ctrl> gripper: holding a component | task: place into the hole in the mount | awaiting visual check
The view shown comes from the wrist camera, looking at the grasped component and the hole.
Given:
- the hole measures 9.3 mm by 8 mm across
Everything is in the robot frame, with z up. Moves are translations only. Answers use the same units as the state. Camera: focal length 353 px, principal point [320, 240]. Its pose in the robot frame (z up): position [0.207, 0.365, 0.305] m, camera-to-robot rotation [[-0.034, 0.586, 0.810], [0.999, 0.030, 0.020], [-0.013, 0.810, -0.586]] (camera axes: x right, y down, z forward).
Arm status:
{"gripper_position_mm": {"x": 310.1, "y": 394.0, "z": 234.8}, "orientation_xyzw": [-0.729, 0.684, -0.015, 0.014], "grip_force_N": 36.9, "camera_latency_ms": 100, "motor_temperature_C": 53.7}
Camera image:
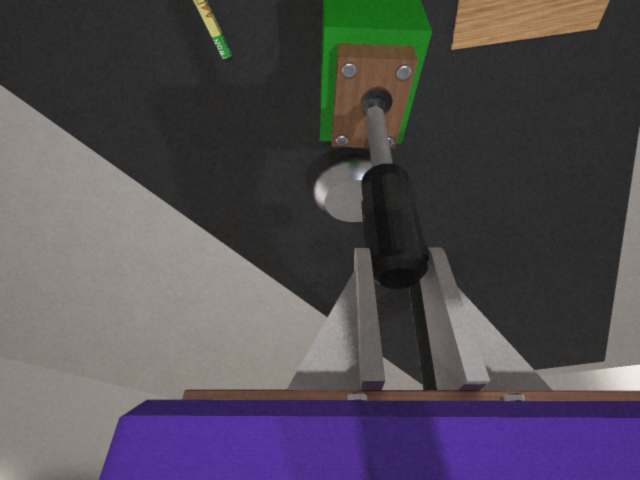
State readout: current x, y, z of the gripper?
{"x": 310.1, "y": 394.0, "z": 234.8}
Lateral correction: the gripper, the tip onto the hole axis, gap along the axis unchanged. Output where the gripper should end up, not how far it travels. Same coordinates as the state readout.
{"x": 310.0, "y": 395.9, "z": 234.8}
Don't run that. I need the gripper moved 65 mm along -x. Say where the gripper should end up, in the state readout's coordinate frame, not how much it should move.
{"x": 245.1, "y": 394.0, "z": 234.8}
